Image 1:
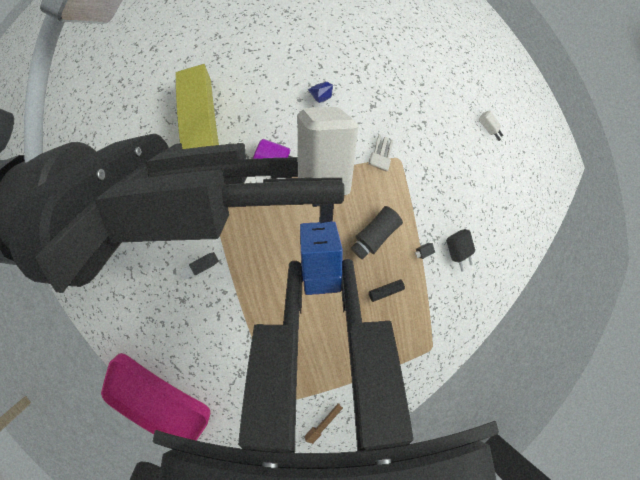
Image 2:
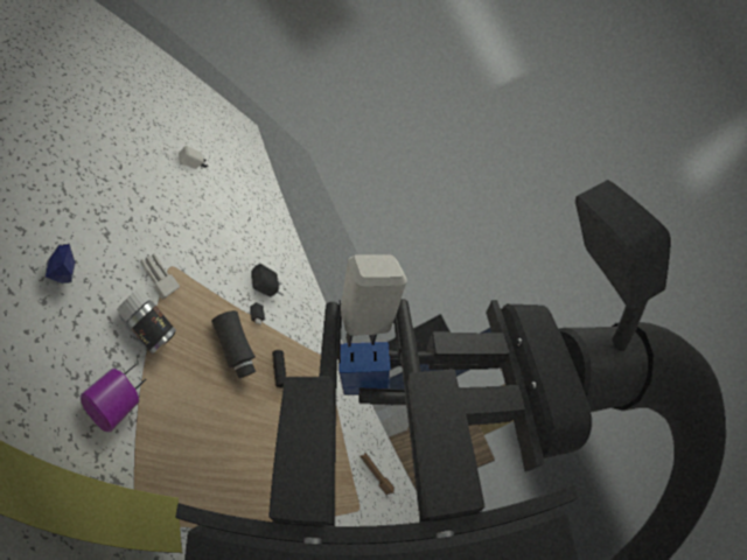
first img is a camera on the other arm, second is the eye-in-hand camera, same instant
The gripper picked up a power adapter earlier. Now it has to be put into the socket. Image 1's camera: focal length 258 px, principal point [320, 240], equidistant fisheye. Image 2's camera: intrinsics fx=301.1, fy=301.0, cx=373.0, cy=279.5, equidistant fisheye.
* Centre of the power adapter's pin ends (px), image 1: [321, 213]
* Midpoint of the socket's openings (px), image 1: [319, 235]
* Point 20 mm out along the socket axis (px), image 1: [318, 200]
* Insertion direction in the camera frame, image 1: [0.03, 0.82, 0.57]
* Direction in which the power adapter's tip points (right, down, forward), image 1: [-0.03, 0.70, 0.71]
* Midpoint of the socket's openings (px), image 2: [363, 356]
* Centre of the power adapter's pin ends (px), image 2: [359, 341]
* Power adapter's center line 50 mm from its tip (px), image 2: [378, 266]
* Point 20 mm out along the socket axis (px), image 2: [362, 334]
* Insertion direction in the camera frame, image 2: [0.01, 0.74, 0.67]
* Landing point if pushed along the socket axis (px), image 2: [360, 354]
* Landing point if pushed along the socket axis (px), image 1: [322, 233]
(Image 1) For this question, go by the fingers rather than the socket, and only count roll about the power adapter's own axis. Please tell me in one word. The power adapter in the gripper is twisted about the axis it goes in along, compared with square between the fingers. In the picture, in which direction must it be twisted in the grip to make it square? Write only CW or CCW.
CW
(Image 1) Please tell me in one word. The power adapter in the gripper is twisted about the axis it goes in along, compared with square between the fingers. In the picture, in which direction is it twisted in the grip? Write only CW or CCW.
CCW
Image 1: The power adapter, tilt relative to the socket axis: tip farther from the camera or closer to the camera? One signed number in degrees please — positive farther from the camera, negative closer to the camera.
11
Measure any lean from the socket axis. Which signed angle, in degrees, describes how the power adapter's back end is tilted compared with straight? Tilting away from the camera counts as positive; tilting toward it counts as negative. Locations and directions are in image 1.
-11°
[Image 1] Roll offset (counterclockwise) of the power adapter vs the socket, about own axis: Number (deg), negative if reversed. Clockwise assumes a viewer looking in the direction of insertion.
12
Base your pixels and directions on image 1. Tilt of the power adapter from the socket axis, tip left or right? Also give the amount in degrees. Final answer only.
Left, 3°
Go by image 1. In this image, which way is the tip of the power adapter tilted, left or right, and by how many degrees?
Left, 3 degrees
